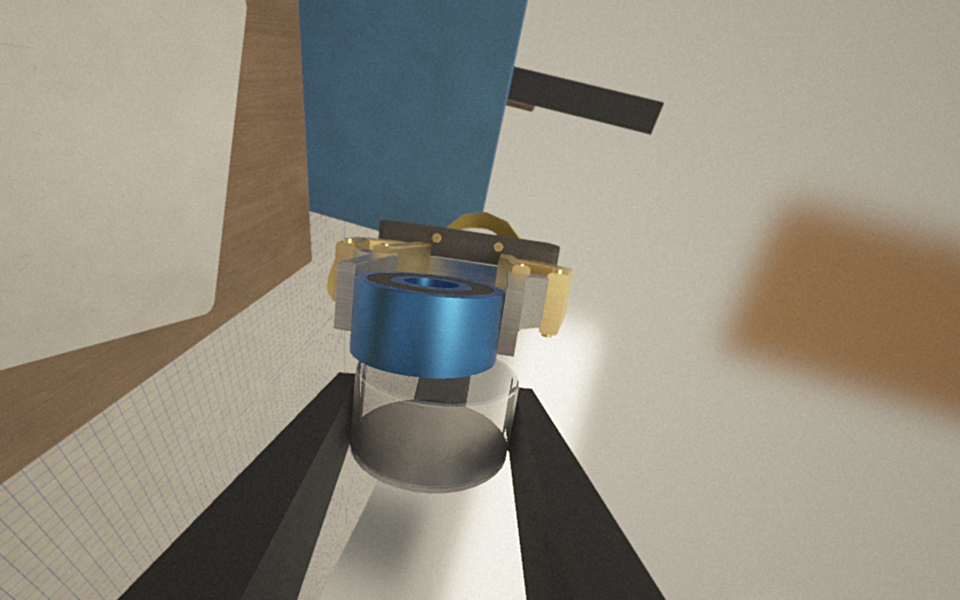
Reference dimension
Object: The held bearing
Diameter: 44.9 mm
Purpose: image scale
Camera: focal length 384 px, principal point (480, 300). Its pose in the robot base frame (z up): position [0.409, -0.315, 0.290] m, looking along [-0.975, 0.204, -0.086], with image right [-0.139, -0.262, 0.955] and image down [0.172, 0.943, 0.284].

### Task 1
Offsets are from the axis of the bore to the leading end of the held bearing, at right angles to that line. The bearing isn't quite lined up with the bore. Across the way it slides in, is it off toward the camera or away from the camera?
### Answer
away
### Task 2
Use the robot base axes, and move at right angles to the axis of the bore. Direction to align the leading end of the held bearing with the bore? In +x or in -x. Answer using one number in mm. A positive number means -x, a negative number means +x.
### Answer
-2
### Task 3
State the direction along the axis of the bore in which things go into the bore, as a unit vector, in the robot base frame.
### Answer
[0.00, 0.99, 0.12]
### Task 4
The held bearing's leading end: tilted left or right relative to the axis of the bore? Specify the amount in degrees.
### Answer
Right, 1 deg
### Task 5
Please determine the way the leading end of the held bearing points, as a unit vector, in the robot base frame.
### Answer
[0.02, 0.99, 0.14]
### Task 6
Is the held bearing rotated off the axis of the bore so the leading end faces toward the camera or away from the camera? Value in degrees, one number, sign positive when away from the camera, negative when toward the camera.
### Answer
-1
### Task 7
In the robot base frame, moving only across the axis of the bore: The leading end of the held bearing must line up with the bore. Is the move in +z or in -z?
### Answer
+z
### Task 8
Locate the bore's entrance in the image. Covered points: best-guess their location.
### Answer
(440, 368)
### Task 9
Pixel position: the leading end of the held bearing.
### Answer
(424, 350)
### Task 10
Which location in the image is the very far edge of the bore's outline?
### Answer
(441, 345)
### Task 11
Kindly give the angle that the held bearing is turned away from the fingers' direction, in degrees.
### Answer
89 deg
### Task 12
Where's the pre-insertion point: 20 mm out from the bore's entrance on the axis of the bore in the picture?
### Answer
(448, 305)
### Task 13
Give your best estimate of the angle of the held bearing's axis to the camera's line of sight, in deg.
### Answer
72 deg
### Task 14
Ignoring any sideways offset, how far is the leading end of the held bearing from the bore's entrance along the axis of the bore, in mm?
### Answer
4 mm
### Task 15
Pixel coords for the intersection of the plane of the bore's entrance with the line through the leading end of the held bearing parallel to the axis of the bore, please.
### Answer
(423, 363)
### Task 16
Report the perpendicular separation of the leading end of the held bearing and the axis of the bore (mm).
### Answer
6 mm
